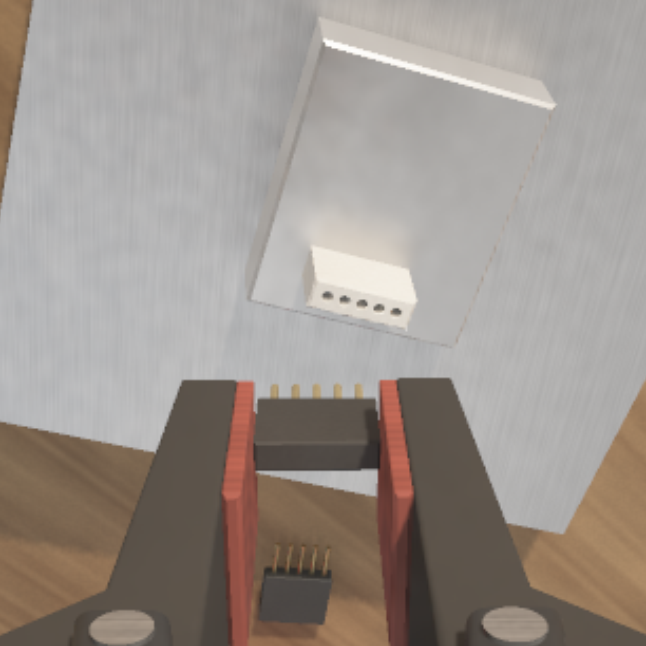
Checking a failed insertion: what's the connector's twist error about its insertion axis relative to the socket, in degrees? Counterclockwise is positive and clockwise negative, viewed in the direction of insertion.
17°

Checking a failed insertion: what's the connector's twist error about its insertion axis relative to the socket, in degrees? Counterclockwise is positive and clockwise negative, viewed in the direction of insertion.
17°

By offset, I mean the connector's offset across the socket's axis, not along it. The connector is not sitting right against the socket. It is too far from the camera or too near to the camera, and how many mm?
Too near to the camera, by 5 mm.

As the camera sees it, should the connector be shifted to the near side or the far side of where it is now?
the far side

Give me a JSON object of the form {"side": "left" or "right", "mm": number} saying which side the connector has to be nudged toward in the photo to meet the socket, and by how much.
{"side": "right", "mm": 8}

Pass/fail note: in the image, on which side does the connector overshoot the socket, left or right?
Left

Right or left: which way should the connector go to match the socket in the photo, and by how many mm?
Right, 8 mm

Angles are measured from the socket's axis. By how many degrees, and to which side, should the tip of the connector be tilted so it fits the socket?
2° to the left

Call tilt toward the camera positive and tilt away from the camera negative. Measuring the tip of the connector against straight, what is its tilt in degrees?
-11°

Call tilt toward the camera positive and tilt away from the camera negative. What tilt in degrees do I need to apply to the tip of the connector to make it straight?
+11°

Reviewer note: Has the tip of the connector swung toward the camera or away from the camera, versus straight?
The tip has swung 11° away from the camera.
